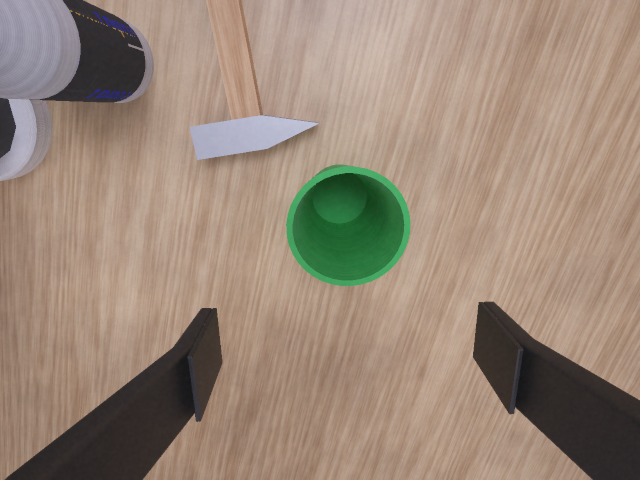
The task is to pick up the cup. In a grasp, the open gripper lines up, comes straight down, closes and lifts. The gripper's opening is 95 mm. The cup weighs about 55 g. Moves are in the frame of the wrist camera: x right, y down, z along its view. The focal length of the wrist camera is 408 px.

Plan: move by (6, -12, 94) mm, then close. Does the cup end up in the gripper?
No
